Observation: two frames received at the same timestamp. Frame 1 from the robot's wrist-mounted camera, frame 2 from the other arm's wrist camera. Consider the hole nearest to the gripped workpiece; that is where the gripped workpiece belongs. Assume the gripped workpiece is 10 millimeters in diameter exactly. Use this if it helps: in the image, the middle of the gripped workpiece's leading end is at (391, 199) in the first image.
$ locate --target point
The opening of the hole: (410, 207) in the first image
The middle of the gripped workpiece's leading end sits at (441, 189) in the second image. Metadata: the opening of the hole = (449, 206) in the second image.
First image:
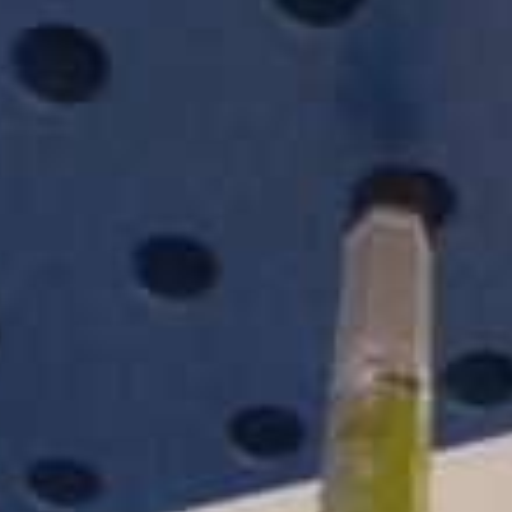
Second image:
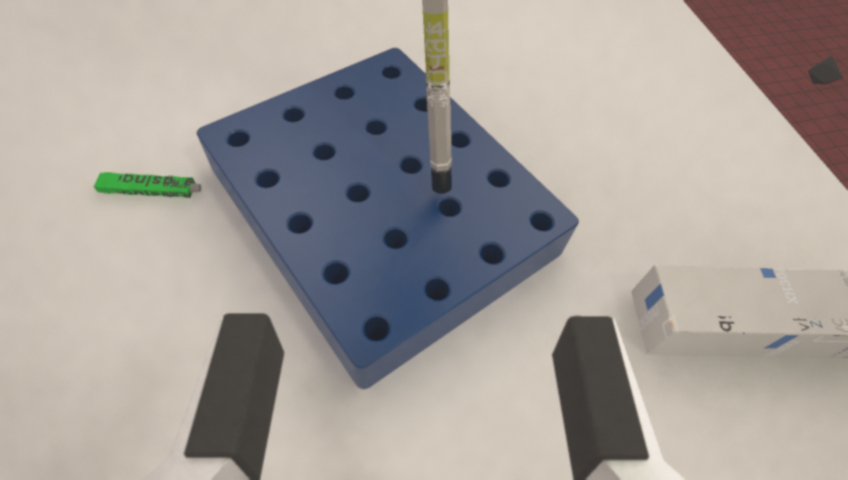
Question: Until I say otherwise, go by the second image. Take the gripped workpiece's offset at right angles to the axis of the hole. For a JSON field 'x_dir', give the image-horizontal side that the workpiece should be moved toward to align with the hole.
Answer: right
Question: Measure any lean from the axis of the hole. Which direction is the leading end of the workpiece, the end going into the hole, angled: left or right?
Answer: right
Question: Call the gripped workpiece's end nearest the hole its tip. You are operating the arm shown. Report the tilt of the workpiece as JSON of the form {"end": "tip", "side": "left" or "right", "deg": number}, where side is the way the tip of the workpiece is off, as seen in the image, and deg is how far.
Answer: {"end": "tip", "side": "right", "deg": 8.6}
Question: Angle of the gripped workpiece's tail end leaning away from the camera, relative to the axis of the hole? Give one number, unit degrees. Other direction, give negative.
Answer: 14.3
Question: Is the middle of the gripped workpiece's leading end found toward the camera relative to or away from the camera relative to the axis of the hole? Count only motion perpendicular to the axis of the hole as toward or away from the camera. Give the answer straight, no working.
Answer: away
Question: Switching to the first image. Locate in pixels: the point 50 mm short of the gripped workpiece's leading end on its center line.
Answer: (381, 390)
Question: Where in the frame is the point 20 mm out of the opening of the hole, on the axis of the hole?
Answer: (412, 313)
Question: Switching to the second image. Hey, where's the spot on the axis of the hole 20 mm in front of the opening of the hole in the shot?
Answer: (453, 181)
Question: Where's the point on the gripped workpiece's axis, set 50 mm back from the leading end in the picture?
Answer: (438, 95)
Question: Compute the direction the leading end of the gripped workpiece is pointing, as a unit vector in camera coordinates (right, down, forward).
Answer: [0.05, 0.74, 0.67]
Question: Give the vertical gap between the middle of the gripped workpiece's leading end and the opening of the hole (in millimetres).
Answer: 6.7 mm
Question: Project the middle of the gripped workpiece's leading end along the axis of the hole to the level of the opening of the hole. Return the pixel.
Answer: (440, 197)
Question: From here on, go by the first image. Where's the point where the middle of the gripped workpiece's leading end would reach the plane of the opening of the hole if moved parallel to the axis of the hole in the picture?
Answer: (390, 165)
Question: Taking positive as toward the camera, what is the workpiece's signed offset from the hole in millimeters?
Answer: +6.6 mm
